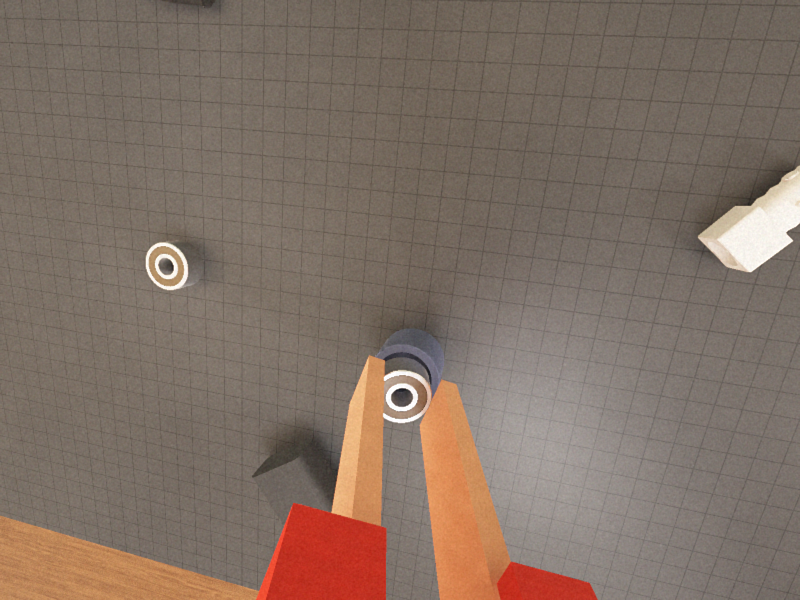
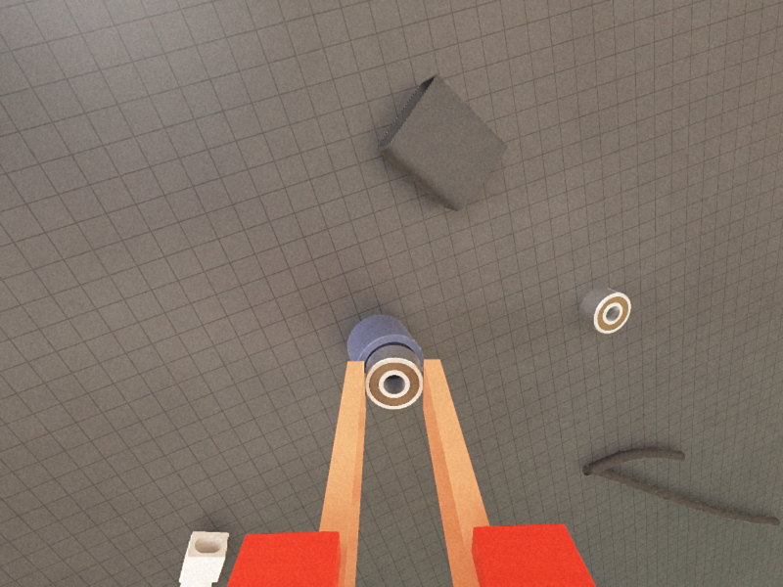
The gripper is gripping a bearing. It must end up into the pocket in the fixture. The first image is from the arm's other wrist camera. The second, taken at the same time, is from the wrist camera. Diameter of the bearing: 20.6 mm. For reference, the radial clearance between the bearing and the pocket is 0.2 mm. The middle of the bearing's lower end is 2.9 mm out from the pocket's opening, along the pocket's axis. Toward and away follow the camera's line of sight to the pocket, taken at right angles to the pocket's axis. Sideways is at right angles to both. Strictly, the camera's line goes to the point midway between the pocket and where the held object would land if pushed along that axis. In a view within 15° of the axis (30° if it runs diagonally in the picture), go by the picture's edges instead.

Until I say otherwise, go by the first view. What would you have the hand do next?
Swing the bearing's rear end 13.9 degrees left, pivoting on its leading end. Then guide it straight in.
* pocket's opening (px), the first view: x=403, y=378
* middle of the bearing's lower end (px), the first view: x=401, y=382
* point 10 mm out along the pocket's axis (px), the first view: x=398, y=390
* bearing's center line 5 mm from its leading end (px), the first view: x=401, y=390
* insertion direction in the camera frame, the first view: [0.20, -0.22, 0.95]
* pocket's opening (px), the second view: x=390, y=367
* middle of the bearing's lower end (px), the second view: x=393, y=370
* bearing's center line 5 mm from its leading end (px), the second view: x=393, y=377
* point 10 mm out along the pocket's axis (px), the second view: x=398, y=381
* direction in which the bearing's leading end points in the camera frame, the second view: [-0.03, -0.32, 0.95]
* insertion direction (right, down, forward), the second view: [-0.27, -0.32, 0.91]
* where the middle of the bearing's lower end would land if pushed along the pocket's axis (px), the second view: x=391, y=366
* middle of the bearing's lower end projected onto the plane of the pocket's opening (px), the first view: x=402, y=379
